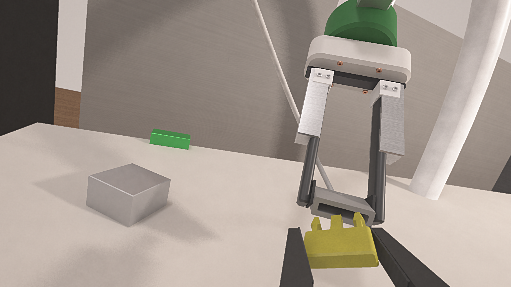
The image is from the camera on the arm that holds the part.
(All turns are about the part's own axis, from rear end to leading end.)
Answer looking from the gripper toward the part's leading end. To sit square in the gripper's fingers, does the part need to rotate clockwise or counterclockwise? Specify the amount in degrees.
16° clockwise

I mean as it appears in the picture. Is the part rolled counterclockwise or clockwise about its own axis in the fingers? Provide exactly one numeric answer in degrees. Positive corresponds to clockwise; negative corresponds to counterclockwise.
-16
